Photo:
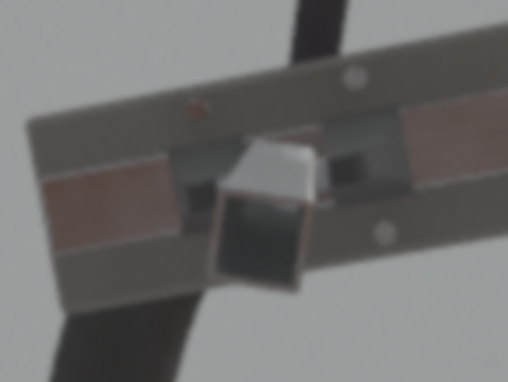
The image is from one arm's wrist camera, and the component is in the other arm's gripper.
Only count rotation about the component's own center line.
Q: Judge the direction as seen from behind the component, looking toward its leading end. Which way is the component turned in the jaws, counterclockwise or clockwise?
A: Counterclockwise
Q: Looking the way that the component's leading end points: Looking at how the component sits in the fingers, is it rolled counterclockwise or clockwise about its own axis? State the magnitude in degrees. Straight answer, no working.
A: Counterclockwise, 19.5°
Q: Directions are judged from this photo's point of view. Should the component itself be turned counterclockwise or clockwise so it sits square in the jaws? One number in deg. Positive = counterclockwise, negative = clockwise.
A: +19.5
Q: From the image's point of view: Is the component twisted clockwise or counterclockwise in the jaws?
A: Clockwise
